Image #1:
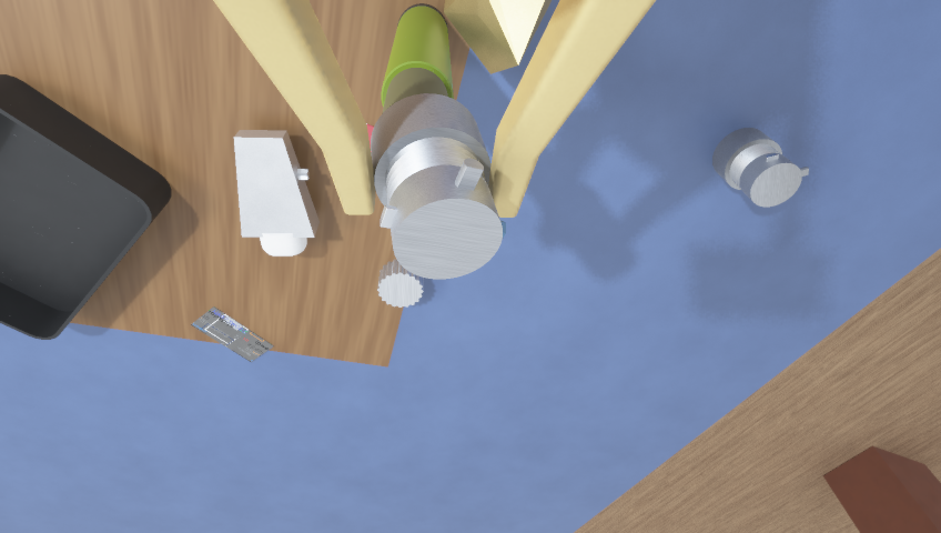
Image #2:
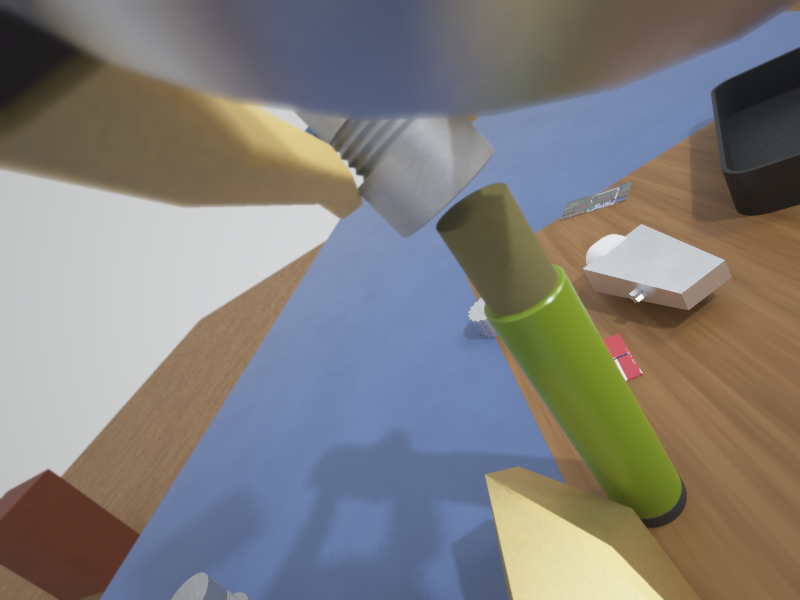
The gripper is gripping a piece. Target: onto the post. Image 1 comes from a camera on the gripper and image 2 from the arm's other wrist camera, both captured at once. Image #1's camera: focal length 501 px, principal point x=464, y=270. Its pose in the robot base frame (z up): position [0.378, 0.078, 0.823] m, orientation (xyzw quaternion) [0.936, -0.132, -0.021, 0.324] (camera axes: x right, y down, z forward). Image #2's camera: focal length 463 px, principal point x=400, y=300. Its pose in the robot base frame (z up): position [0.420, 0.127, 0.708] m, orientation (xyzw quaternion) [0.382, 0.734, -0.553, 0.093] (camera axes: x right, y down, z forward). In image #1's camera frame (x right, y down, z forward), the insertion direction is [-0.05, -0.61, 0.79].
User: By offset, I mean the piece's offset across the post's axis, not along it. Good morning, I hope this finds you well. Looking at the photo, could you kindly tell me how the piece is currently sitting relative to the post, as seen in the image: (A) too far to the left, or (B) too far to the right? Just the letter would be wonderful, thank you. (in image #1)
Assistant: B
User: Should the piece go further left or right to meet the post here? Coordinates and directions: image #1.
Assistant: left
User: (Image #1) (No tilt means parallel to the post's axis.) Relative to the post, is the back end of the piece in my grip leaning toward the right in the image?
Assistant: Yes
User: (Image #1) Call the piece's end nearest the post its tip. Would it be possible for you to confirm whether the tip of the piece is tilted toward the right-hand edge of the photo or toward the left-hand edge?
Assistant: It is tilted toward the left-hand edge.
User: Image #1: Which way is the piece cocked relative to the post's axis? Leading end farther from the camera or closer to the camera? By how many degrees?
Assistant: 9° closer
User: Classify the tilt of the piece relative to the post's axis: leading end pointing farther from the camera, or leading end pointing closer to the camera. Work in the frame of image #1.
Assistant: Closer
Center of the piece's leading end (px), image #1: x=425, y=143
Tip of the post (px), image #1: x=414, y=132
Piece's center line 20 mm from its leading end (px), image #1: x=435, y=183
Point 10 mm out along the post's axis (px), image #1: x=413, y=145
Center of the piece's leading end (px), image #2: x=446, y=194
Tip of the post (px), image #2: x=470, y=207
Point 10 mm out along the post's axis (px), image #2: x=451, y=176
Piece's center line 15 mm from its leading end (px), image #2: x=408, y=153
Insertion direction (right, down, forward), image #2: [0.56, 0.74, 0.37]
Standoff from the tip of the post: 6.7 mm
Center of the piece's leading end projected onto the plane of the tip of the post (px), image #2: x=459, y=214
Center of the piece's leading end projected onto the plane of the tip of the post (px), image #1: x=425, y=135
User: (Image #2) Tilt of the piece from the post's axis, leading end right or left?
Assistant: Right
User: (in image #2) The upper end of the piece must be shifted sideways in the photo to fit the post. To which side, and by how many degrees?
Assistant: Right, 10°
